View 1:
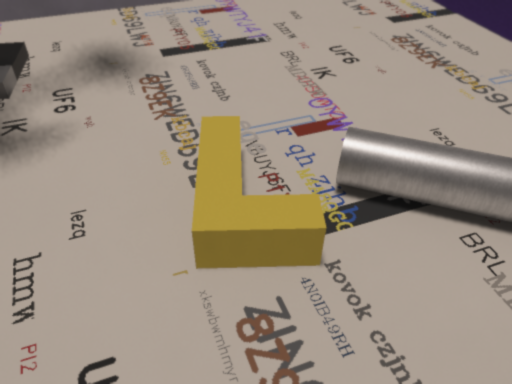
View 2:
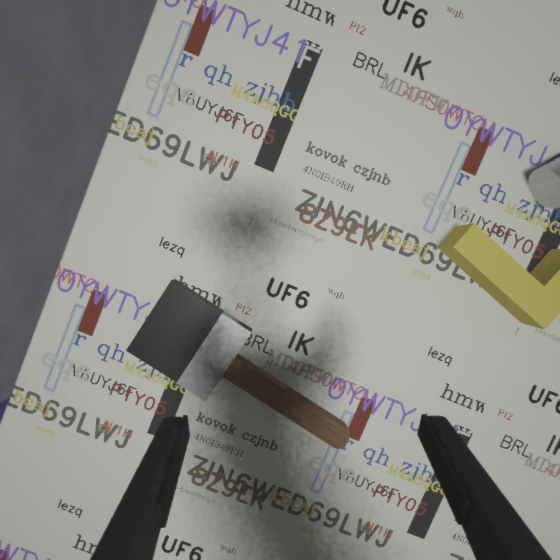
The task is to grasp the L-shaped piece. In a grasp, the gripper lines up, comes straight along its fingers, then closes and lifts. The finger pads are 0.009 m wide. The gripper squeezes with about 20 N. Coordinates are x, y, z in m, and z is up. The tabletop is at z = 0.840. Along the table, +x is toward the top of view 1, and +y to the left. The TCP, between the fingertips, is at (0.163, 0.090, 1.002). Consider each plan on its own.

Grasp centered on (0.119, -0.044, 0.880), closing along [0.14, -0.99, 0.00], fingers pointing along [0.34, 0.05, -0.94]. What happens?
The fingers miss it, and close on air.

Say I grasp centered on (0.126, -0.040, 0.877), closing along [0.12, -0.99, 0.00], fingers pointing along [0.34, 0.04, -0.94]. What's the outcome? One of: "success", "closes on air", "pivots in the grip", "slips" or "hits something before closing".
closes on air

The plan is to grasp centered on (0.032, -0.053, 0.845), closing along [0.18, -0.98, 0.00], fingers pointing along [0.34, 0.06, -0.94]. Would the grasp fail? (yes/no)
yes

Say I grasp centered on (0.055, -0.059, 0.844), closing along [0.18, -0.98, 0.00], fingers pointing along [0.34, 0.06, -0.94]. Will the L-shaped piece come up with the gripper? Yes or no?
Yes

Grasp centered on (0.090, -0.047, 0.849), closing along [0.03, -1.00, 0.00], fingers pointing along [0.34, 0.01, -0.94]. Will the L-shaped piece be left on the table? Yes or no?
No

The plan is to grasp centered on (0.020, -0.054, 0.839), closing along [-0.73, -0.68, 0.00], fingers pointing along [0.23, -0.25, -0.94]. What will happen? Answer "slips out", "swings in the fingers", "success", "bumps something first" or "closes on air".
bumps something first

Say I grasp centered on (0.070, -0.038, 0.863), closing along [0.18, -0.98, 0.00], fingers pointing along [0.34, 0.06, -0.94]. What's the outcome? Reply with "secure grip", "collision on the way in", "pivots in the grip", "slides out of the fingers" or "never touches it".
secure grip

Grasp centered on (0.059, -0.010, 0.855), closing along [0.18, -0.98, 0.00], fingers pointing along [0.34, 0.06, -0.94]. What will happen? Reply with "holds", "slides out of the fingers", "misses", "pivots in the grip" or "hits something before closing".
hits something before closing
